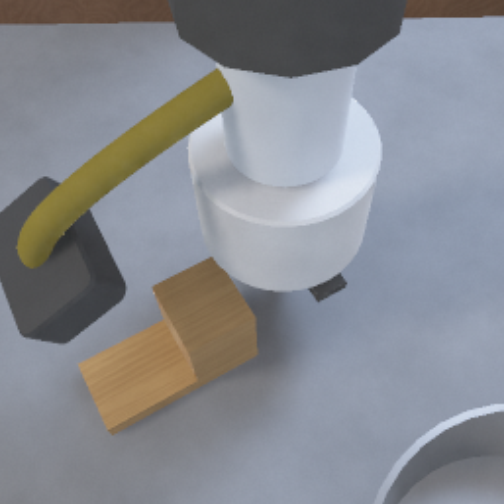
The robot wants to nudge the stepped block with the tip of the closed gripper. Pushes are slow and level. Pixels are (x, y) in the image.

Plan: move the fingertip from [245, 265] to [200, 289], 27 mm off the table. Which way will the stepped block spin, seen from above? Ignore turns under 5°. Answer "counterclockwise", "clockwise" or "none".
counterclockwise
